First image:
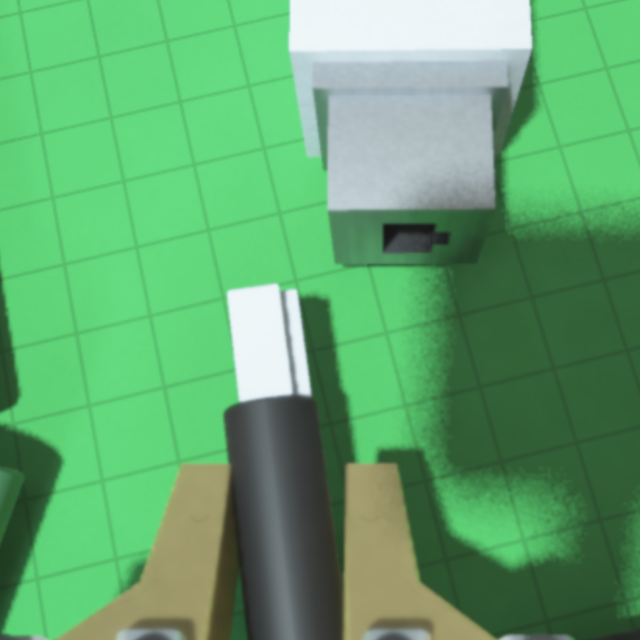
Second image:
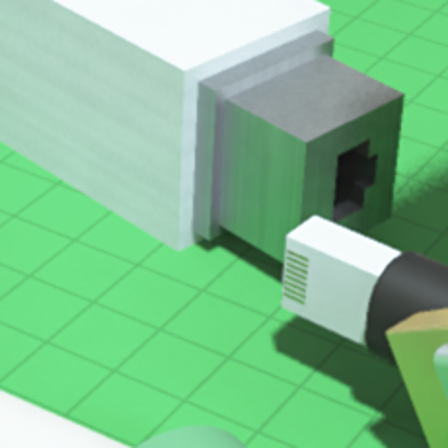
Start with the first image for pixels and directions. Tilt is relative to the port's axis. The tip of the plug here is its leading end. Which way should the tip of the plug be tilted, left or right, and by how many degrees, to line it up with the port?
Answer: Right, 8.3 degrees
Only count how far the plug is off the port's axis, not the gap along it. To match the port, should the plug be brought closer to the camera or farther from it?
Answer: Closer
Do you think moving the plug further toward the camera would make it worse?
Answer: No
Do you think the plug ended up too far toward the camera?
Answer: No
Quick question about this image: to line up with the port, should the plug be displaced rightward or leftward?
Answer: It should be displaced rightward.
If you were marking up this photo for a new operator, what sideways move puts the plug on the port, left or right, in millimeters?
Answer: Right, 20.6 mm
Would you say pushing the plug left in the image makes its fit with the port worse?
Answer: Yes
